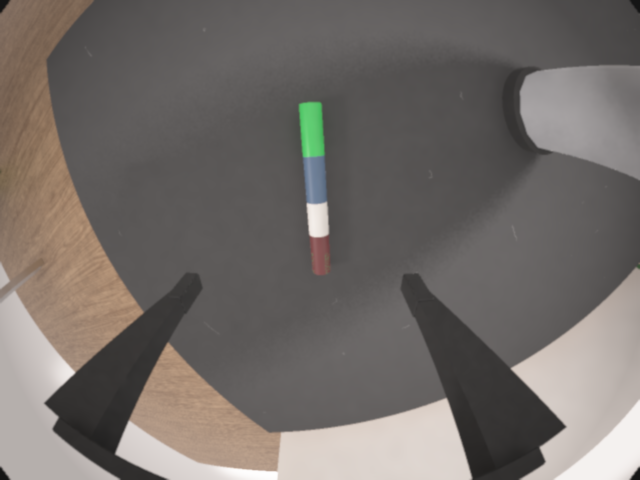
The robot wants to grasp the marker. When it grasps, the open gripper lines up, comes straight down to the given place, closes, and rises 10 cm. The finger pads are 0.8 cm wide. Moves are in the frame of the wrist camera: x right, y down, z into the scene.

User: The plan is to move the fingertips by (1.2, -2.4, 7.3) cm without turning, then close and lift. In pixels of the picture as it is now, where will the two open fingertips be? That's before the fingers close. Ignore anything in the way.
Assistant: (256, 237) and (386, 237)

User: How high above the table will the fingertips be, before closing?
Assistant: 2.0 cm

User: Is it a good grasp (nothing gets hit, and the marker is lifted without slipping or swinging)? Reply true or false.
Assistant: false
